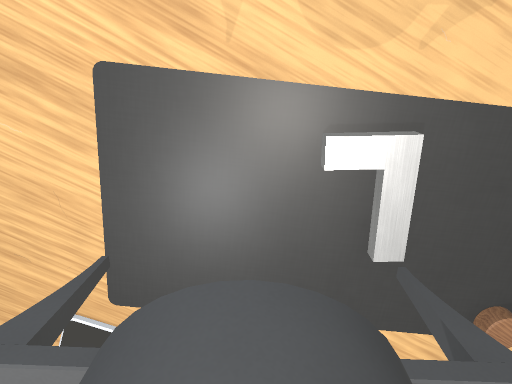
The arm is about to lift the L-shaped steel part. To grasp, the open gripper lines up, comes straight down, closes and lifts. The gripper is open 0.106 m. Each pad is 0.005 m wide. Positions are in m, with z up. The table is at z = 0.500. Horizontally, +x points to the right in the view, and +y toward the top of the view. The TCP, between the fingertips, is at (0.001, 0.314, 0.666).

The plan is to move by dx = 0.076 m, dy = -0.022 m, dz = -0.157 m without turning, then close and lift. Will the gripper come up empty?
Yes

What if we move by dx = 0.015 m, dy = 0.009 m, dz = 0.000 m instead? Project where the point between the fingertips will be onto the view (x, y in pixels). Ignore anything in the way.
(296, 244)

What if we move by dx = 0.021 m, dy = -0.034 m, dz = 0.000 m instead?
(305, 339)
